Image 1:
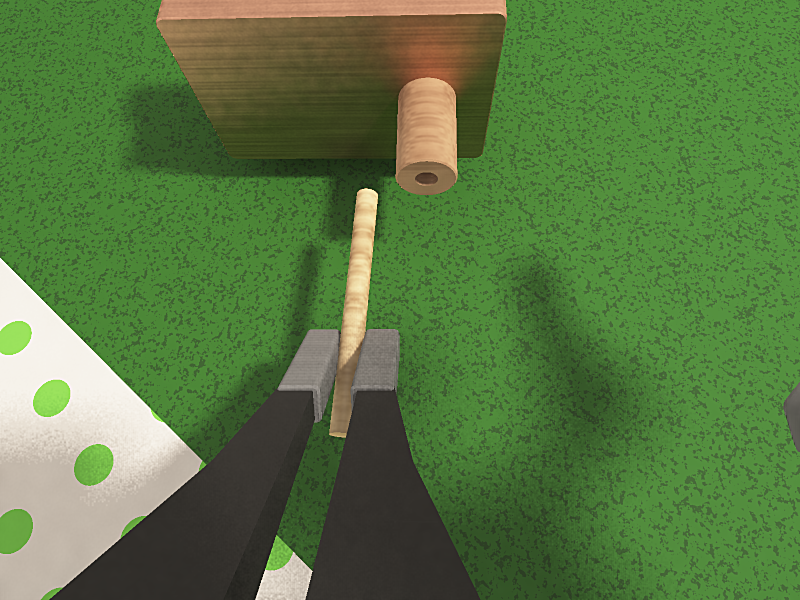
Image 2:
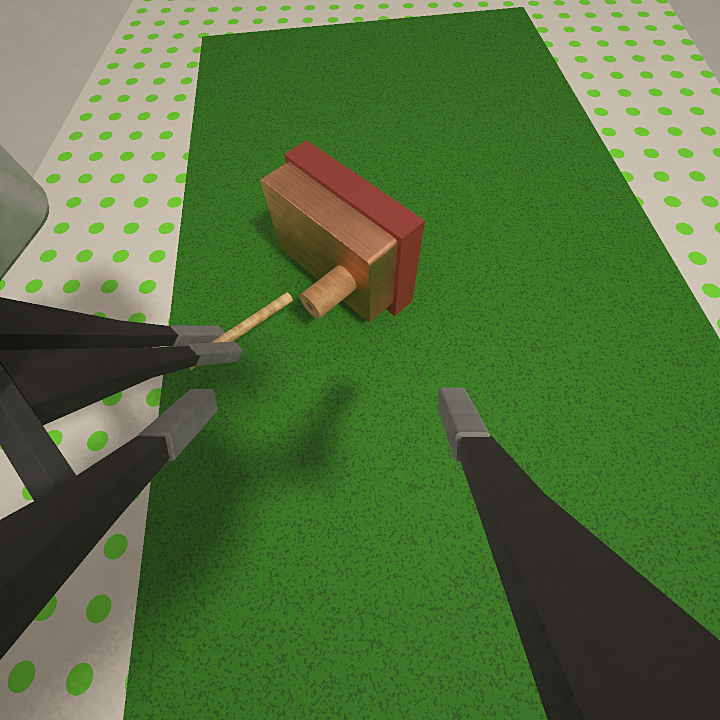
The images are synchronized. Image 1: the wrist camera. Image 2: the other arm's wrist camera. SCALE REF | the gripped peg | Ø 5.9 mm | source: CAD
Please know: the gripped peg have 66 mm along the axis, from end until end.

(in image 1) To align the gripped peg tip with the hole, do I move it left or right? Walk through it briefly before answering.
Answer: Leading end at [367, 195], hole at [426, 179]
Gap along the axis ≈ 1.9 mm
Pushed straight in, it lands at [367, 189]
Its miss has a component of 58.2 px left
Scale that way ≈ 3.63 px/mm
Offset = 58.2 / 3.63 = 16.0 mm
Final answer: Right
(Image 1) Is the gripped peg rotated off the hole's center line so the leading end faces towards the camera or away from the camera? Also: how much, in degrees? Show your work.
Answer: If it were straight, the gripped peg would be seen about 58° from end-on
It's seen about 54° from end-on
Its rear end leans 58 - 54 = 4° towards the camera, so its leading end points away from the camera
Final answer: Away, 4°
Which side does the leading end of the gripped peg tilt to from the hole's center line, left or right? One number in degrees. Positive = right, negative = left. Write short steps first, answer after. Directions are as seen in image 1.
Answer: Leading end at [367, 195]
50 mm back along its center line: [349, 367]
If it were straight, that would be at [357, 371]
The difference has a component of 7.2 px left
At about 4.16 px/mm, that's 7.2 / 4.16 = 1.7 mm
Its rear end leans asin(1.7 / 50) = 2° that way, so its leading end points right
Final answer: 2
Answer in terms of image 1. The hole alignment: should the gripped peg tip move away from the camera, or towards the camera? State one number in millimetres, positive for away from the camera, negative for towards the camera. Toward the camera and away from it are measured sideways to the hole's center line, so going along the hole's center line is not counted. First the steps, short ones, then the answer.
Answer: Image 1: leading end at [367, 195], hole at [426, 179]
Image 2: leading end at [289, 296], hole at [309, 306]
Let g be the gap along the axis, d the offset away from image 1's camera, and s the offset to the right in image 1
s ≈ -16.1 mm
In image 1 it looks 4.3 mm out along the axis: 0.83 g + 0.56 d + 0.04 s = 4.3
In image 2 it looks -11.5 mm across the axis (down is positive): 0.46 d + 0.89 s = -11.5
Solving: g = 1.8 mm, d = 6.2 mm
Final answer: -6.2
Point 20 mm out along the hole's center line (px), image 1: [425, 245]
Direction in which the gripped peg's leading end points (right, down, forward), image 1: [0.06, -0.90, 0.43]
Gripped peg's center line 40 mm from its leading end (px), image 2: [230, 336]
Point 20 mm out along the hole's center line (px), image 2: [281, 329]
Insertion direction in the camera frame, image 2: [0.71, -0.64, 0.29]
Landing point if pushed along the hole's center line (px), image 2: [292, 294]
